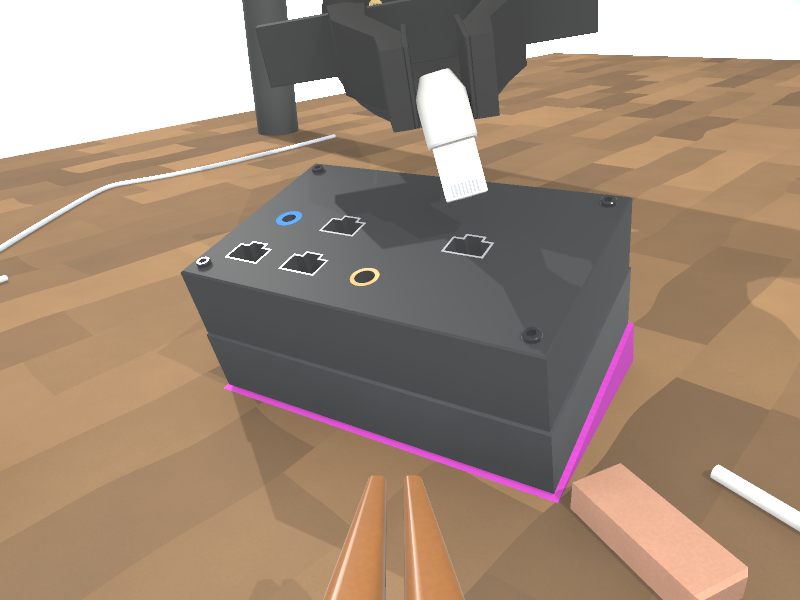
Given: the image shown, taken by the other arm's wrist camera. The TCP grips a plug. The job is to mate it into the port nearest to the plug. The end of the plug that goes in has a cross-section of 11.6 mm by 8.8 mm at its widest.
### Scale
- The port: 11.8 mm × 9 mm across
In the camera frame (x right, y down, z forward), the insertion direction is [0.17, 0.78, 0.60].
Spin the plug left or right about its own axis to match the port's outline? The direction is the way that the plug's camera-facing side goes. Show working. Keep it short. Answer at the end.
Across its leading end, its midline runs from (446, 202) to (487, 191)
Matched to the port, that would run from (450, 202) to (484, 191)
So it's rolled about 31° right
Final answer: Left

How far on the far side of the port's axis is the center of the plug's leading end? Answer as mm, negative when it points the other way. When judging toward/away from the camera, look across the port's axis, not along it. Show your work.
Leading end at (467, 196), port at (467, 247)
Gap along the axis ≈ 14.4 mm
Pushed straight in, it lands at (472, 240)
Its miss has a component of 5.8 px away from the camera
Scale that way ≈ 1.89 px/mm
Offset = 5.8 / 1.89 = 3.1 mm
Final answer: 3.1

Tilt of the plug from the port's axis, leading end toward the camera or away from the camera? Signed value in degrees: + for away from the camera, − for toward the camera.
-31

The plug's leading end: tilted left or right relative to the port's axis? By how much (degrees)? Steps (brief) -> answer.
Leading end at (467, 196)
30 mm back along its center line: (438, 89)
If it were straight, that would be at (454, 91)
The difference has a component of 15.5 px left
At about 3.85 px/mm, that's 15.5 / 3.85 = 4.0 mm
Its tail end leans asin(4.0 / 30) = 8° that way, so its leading end points right
Final answer: 8° right

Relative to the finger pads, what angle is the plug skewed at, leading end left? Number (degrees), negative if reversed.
-7
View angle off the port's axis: 57°
